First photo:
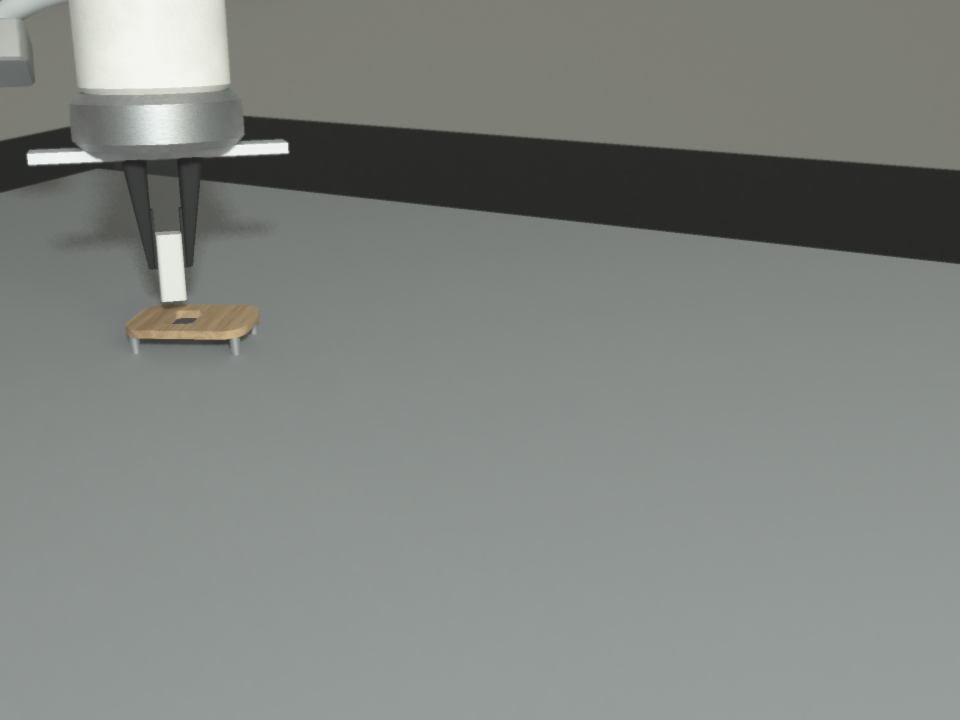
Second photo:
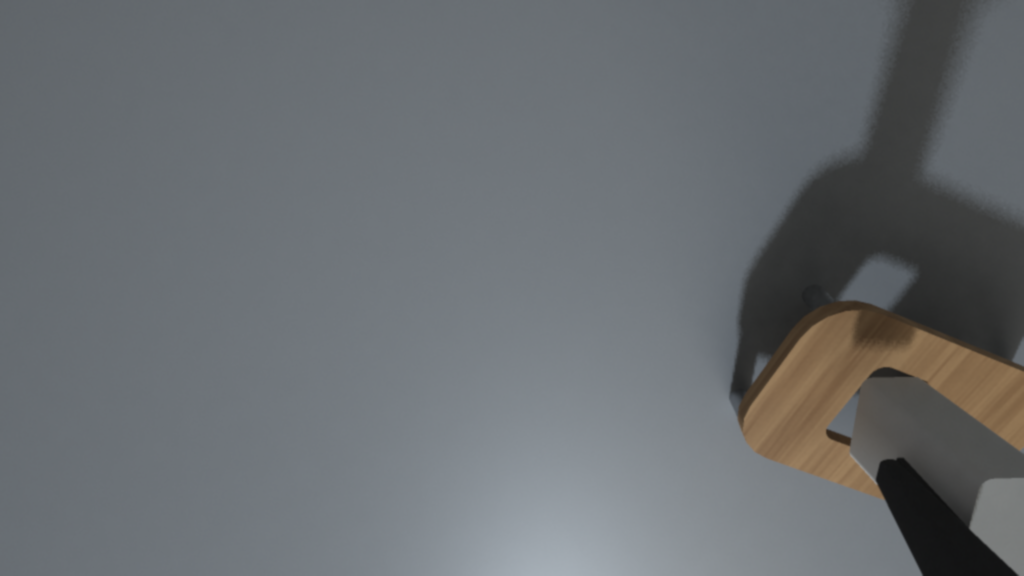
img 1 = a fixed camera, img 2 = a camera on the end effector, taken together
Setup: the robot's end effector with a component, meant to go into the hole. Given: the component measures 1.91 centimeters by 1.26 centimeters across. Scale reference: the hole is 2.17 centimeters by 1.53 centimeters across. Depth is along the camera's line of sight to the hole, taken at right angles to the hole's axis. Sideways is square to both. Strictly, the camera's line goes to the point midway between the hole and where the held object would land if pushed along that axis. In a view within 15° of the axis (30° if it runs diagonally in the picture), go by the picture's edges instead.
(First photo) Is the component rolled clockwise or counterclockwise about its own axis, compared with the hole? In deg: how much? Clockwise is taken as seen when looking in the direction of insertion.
23° counterclockwise

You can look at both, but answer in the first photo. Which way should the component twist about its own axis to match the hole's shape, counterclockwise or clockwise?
Clockwise

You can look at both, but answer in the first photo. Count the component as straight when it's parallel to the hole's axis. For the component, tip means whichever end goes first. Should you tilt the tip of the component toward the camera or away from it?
away

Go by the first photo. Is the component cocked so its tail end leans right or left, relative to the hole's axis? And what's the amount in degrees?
2° right

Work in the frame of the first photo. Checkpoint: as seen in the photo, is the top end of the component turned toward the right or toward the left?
right

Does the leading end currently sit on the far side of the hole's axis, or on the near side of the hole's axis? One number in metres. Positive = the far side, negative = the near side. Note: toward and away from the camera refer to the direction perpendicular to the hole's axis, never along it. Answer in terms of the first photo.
+0.005

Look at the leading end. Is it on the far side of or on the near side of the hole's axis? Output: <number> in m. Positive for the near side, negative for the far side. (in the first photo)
-0.005

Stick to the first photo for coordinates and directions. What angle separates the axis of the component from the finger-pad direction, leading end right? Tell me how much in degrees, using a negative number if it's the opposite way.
0
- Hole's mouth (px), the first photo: (184, 317)
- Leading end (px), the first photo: (173, 298)
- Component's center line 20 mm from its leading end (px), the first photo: (170, 259)
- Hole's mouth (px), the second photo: (877, 411)
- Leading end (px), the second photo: (885, 418)
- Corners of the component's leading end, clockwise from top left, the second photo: (862, 377), (924, 376), (907, 457), (848, 458)
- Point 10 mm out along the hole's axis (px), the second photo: (901, 441)
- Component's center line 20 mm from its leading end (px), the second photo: (950, 477)
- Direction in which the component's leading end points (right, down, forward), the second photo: [-0.01, -0.32, 0.95]
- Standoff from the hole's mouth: 0.009 m
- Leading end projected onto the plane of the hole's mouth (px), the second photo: (864, 392)
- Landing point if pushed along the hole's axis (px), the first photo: (175, 315)

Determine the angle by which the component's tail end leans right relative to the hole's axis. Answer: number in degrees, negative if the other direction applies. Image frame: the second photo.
+7
